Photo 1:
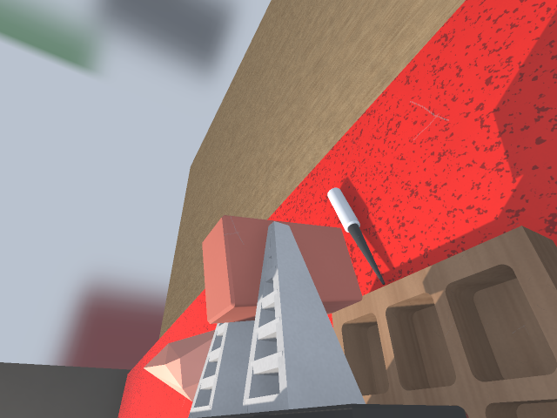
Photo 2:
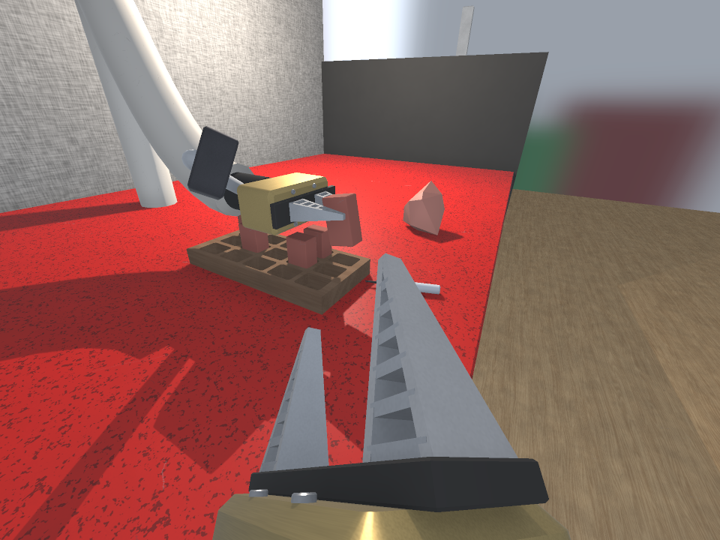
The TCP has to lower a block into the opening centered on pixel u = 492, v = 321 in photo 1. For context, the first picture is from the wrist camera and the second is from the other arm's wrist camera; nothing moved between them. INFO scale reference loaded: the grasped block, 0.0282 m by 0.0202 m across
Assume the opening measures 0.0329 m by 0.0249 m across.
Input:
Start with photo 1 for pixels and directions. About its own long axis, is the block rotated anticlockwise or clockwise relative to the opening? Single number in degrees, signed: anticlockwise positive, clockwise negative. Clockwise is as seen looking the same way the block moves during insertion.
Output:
0
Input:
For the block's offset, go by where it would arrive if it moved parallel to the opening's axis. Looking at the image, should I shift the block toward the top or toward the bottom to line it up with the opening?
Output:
Shift it toward the bottom of the image.
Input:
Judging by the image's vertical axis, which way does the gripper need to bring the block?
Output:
Down
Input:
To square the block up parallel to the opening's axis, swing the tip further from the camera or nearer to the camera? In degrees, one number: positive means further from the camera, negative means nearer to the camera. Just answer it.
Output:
-5
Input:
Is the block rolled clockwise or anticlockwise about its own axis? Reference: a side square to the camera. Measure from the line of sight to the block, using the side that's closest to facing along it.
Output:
anticlockwise
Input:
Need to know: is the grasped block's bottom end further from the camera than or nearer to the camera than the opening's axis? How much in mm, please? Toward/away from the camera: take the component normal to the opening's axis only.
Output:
further, 37.5 mm
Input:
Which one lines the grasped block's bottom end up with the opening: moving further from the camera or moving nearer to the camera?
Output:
nearer
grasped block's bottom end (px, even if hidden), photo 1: (335, 271)
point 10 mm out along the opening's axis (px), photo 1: (473, 317)
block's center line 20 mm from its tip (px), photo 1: (293, 270)
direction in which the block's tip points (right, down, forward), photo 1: [0.85, 0.11, 0.52]
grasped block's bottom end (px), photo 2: (346, 243)
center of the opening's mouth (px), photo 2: (313, 281)
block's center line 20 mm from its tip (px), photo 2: (343, 224)
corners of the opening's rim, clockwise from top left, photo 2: (292, 281), (308, 272), (332, 280), (318, 290)
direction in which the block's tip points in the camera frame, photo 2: [0.14, 0.92, 0.38]
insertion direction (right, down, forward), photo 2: [-0.03, 0.88, 0.47]
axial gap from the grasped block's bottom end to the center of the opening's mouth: 37.0 mm
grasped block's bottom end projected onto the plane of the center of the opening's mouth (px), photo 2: (346, 274)
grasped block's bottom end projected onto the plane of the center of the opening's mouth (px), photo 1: (402, 287)
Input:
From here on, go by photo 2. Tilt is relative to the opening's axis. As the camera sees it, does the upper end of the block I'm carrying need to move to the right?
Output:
Yes
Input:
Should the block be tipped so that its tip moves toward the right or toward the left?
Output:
Its tip should move toward the left.
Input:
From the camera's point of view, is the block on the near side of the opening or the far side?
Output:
The far side.
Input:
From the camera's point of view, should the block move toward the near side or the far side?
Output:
Toward the near side.
